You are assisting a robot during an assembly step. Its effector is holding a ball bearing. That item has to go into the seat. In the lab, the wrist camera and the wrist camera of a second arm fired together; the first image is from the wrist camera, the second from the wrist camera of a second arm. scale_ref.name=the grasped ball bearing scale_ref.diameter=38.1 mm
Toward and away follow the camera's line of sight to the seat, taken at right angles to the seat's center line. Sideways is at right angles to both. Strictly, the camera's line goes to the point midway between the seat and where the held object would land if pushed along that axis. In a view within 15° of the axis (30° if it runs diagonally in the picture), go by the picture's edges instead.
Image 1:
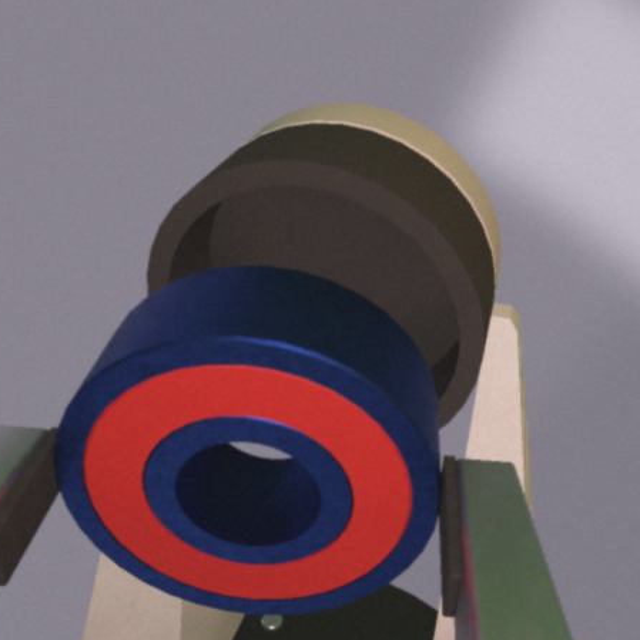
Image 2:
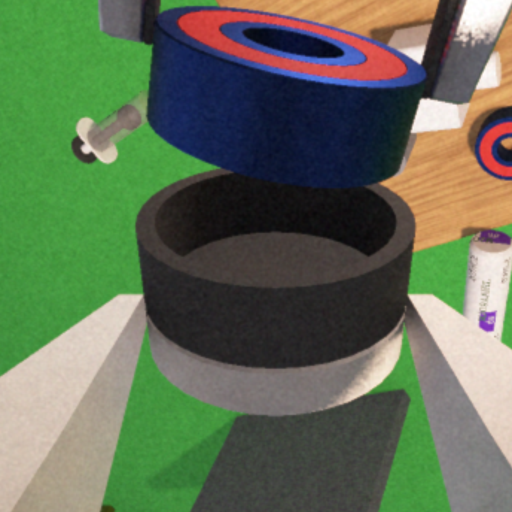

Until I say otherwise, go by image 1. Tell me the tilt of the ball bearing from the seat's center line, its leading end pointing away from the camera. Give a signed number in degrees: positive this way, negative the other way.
5
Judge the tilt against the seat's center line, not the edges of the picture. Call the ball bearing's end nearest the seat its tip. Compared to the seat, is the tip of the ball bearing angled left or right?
Left.
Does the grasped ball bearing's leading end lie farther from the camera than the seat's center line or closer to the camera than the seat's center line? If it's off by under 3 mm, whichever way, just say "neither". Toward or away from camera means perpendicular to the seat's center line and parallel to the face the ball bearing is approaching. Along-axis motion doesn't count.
neither
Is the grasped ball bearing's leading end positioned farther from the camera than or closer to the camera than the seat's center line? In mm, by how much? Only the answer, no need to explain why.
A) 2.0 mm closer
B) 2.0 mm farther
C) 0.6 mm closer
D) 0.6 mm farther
B
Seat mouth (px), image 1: (309, 327)
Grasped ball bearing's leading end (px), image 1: (270, 412)
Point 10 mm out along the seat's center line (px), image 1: (282, 373)
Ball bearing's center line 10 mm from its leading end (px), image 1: (254, 475)
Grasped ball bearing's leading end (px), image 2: (276, 132)
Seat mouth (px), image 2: (275, 215)
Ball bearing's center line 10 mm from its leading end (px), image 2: (289, 63)
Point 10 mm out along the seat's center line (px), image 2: (275, 156)
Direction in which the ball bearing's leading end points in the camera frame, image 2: [-0.19, 0.82, 0.55]
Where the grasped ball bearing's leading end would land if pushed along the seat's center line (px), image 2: (276, 221)
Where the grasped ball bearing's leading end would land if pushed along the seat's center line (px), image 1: (309, 341)
